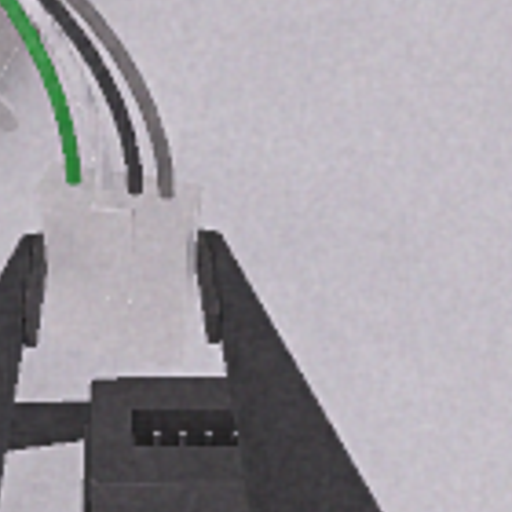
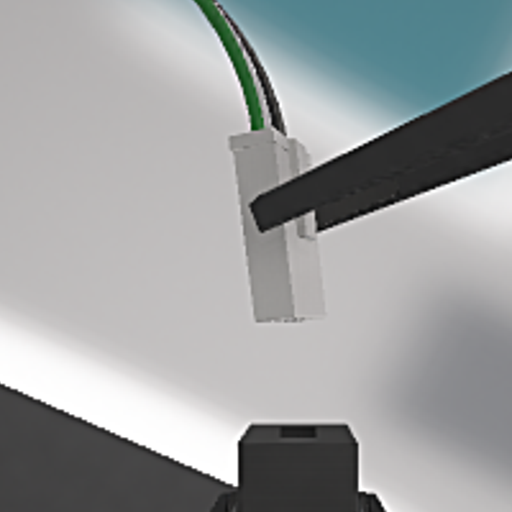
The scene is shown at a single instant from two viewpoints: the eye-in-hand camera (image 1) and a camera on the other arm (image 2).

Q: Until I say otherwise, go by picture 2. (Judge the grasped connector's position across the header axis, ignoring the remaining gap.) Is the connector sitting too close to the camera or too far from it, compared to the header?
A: Too close
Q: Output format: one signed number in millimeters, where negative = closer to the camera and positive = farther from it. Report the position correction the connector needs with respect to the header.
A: 11.5
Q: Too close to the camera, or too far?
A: Too close.
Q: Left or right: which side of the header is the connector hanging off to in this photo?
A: left
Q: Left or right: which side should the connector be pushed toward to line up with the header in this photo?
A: right
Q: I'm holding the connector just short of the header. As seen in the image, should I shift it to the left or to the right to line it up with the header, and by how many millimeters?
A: To the right, 0.8 mm
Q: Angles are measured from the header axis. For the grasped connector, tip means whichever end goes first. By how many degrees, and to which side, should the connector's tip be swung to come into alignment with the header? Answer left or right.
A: 6.7 degrees, left
